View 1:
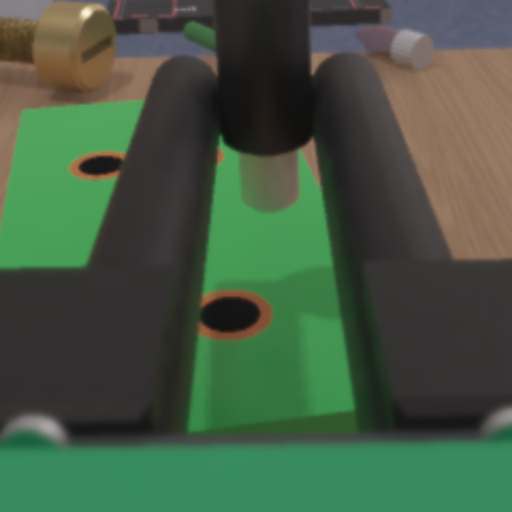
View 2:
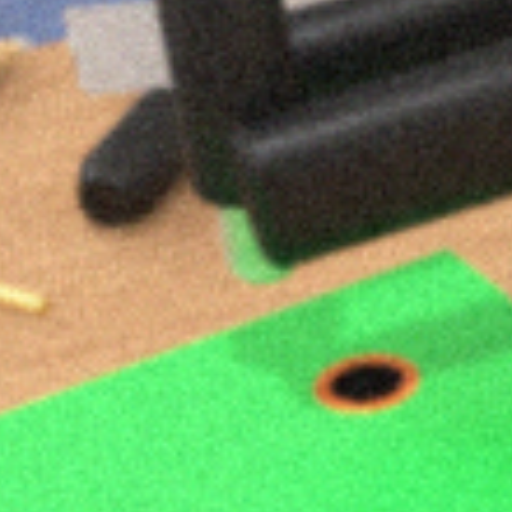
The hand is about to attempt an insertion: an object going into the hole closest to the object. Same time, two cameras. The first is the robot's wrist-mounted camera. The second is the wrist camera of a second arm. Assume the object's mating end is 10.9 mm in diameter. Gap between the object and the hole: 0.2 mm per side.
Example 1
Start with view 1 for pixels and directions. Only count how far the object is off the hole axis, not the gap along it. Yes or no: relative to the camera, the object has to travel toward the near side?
Yes
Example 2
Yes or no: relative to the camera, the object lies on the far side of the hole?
Yes
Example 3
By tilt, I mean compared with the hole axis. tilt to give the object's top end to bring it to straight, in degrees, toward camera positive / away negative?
-2°
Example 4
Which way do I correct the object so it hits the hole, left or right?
left
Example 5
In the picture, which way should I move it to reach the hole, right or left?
left
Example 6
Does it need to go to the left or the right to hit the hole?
left
